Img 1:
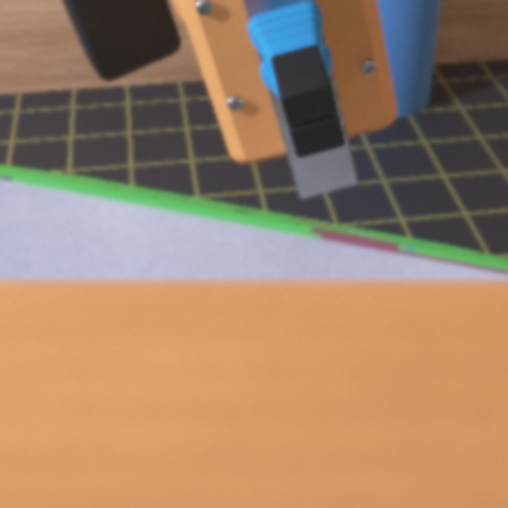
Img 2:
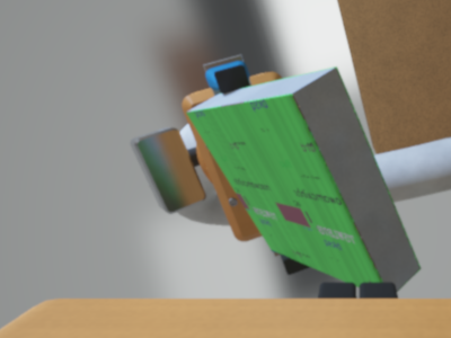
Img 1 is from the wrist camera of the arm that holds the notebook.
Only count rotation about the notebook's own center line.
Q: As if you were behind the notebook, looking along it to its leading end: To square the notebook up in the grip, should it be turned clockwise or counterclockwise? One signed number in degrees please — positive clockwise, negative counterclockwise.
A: -11
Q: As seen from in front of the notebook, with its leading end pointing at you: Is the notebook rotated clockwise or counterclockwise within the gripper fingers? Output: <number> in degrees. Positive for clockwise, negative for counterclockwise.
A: -11
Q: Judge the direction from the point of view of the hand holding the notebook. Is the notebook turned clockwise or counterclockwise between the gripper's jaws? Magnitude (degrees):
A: 11° clockwise
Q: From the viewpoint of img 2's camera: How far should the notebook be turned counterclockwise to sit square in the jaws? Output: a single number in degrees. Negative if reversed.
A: -11
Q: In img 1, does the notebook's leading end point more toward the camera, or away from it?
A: Away
